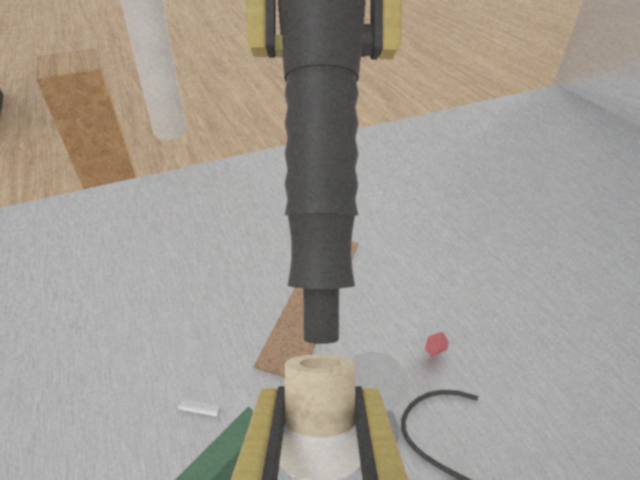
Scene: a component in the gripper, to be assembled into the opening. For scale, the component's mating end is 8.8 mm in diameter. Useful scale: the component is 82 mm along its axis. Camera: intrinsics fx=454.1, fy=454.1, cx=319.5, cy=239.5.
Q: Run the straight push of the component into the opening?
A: Yes. It's lined up and straight, so slide it straight in.
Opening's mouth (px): (320, 362)
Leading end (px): (321, 340)
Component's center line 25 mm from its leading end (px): (321, 237)
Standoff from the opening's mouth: 5.6 mm
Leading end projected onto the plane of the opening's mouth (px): (321, 363)
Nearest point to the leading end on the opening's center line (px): (320, 340)
